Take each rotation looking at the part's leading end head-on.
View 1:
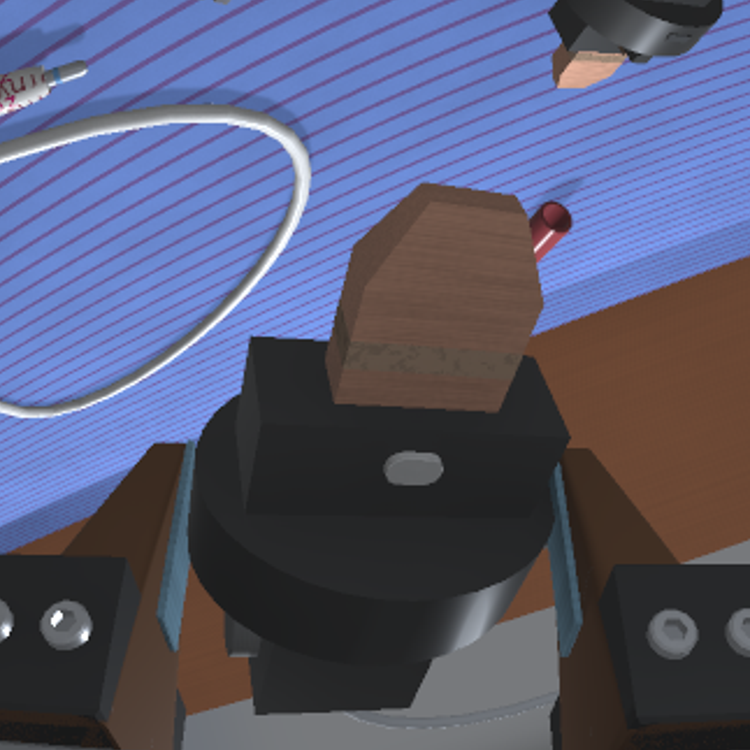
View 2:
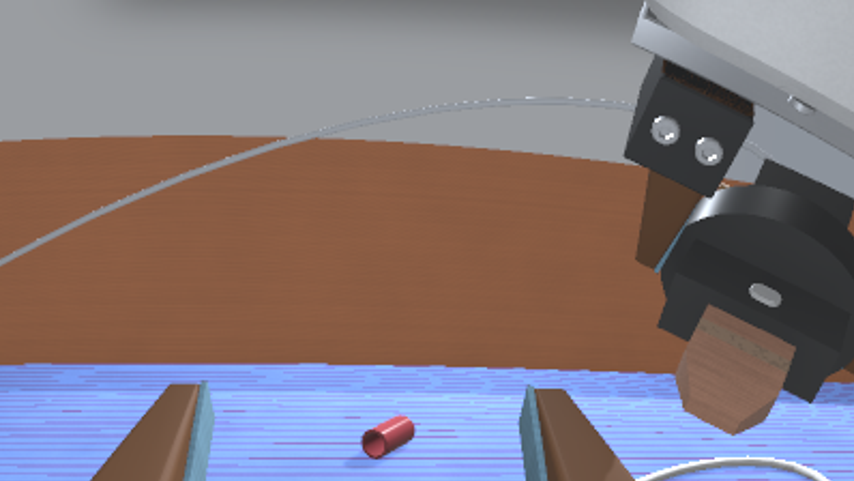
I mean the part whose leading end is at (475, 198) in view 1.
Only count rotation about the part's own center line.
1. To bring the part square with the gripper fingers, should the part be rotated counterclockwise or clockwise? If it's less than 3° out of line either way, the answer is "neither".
clockwise

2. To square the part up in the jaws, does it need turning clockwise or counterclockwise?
clockwise
